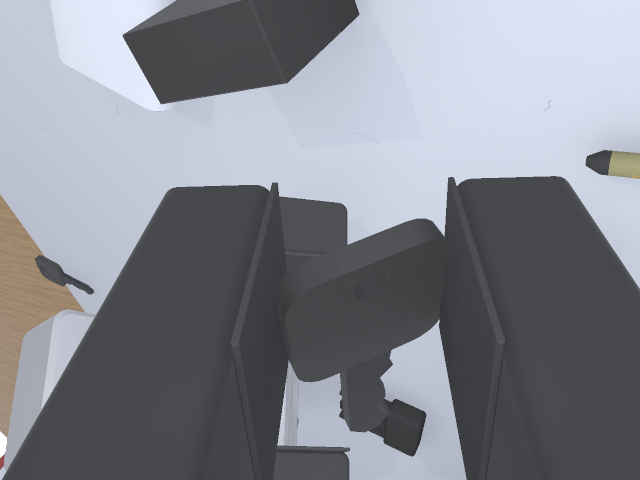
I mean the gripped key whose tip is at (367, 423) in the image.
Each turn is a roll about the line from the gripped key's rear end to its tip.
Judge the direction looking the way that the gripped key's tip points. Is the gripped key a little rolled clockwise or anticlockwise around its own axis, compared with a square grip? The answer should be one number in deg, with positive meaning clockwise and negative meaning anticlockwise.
-26
